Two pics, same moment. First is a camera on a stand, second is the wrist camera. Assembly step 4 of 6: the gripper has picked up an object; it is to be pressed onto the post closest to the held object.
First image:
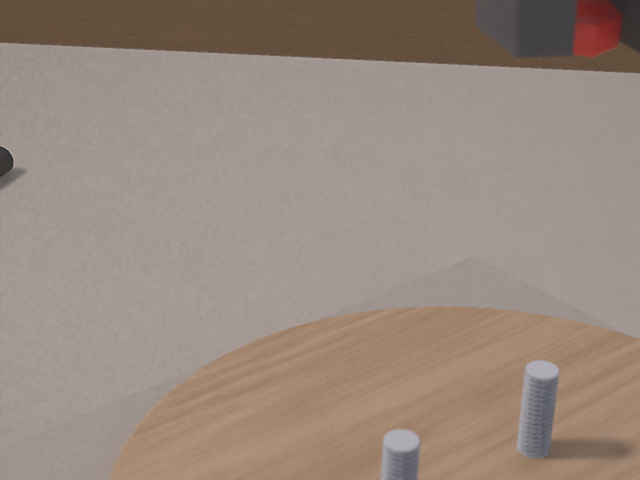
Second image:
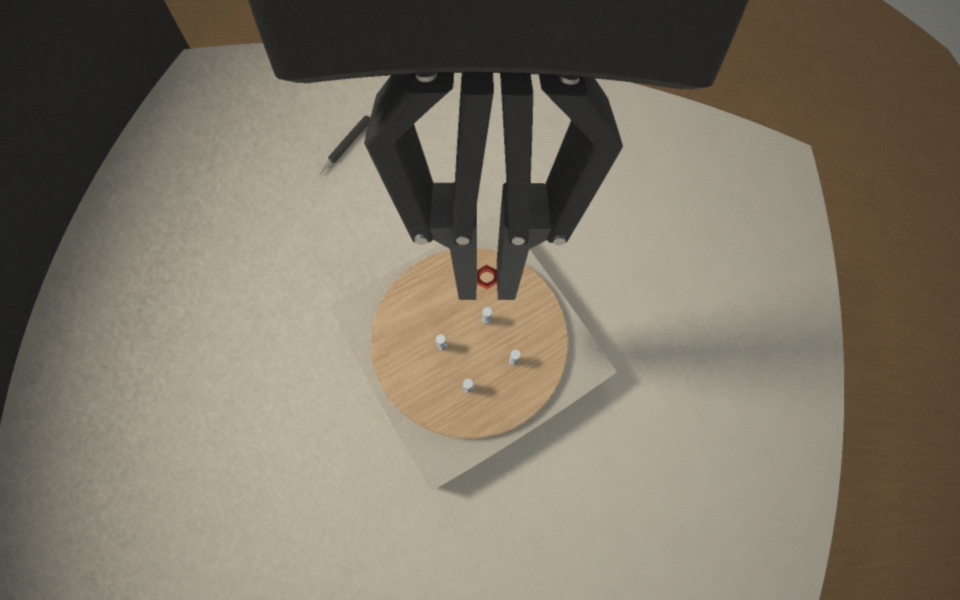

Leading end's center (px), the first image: (580, 42)
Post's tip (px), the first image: (542, 368)
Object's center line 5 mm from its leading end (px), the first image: (584, 10)
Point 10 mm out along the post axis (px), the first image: (548, 318)
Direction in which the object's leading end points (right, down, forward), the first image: [-0.01, 0.83, 0.56]
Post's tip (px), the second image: (487, 311)
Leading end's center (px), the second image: (486, 278)
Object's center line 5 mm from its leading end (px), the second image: (486, 275)
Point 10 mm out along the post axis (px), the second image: (487, 306)
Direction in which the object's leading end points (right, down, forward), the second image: [0.02, 0.23, 0.97]
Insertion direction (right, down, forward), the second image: [0.00, 0.35, 0.94]
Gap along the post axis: 59.7 mm
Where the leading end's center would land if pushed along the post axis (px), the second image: (484, 317)
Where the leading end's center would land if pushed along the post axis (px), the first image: (539, 382)
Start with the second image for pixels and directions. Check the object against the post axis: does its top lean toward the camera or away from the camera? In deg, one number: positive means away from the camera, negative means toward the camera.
-7
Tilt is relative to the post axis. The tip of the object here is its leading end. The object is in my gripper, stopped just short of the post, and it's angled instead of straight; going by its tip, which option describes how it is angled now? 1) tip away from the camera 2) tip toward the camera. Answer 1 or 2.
1
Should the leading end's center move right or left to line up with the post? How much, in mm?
1.4 mm right
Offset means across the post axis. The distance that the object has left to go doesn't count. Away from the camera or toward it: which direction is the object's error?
Toward the camera.
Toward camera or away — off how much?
4.1 mm toward the camera.
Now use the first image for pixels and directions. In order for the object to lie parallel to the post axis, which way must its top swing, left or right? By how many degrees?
1 degree left
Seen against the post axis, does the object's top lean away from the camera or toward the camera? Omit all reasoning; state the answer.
Toward
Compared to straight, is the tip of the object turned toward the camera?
No
